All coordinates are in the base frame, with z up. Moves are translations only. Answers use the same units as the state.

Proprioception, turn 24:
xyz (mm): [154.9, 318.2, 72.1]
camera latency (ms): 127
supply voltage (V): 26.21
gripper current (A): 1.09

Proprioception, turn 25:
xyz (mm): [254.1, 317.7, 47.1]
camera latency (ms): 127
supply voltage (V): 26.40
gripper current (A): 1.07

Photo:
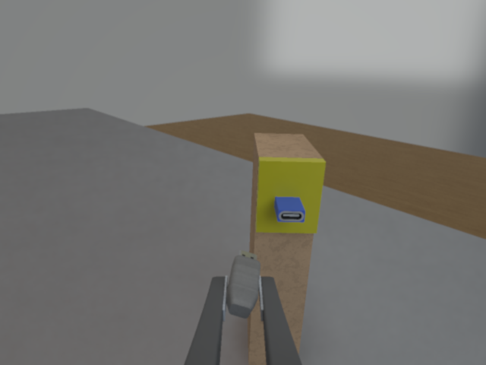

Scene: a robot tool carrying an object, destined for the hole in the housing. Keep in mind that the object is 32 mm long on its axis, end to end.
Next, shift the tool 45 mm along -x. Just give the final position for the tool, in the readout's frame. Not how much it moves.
[209.1, 317.7, 47.1]
